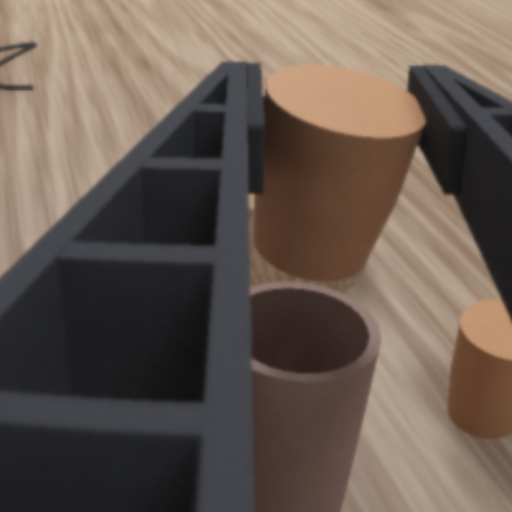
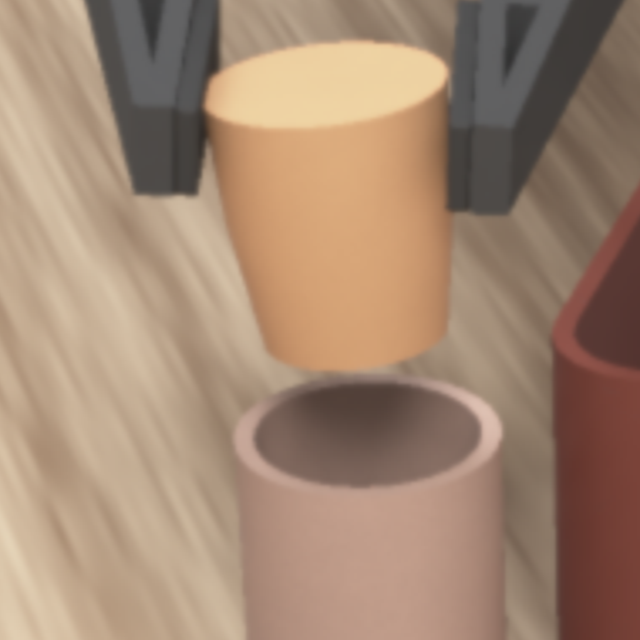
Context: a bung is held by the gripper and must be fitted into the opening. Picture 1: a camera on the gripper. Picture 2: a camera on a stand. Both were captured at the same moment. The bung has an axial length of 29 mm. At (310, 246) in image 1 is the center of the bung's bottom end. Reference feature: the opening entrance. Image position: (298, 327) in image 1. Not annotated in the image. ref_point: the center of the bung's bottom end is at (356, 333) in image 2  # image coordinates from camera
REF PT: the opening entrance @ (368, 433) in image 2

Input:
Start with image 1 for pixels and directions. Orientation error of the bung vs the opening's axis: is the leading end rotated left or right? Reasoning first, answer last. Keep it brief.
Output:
Leading end at (310, 246)
20 mm back along its center line: (335, 146)
If it were straight, that would be at (324, 142)
The difference has a component of 11.1 px right
At about 6.13 px/mm, that's 11.1 / 6.13 = 1.8 mm
Its back end leans asin(1.8 / 20) = 5° that way, so its leading end points left
Answer: left
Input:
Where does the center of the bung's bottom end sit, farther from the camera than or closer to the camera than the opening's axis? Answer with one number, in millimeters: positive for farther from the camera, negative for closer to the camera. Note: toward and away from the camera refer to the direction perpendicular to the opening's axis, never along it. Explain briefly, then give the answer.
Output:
Image 1: leading end at (310, 246), opening at (298, 327)
Image 2: leading end at (356, 333), opening at (368, 433)
Let g be the gap along the axis, d the offset away from image 1's camera, and s the offset to the right in image 1
s ≈ -0.1 mm
In image 1 it looks 14.4 mm out along the axis: 0.8 g + 0.6 d = 14.4
In image 2 it looks 11.0 mm out along the axis: 0.89 g - 0.45 d + 0.1 s = 11.0
Solving: g = 14.6 mm, d = 4.5 mm
Answer: 4.5
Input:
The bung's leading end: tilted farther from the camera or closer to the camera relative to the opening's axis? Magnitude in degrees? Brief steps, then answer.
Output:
If it were straight, the bung would be seen about 59° from end-on
It's seen about 57° from end-on
Its back end leans 59 - 57 = 2° closer to the camera, so its leading end points farther from the camera
Answer: farther, 2°
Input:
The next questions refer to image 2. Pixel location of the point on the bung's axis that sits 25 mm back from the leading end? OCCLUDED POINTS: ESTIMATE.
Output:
(328, 117)
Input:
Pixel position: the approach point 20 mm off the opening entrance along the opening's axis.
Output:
(361, 271)
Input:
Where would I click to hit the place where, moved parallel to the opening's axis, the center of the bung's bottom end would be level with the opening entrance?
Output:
(361, 452)
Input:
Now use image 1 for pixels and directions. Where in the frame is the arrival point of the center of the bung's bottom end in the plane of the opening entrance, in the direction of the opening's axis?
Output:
(300, 313)
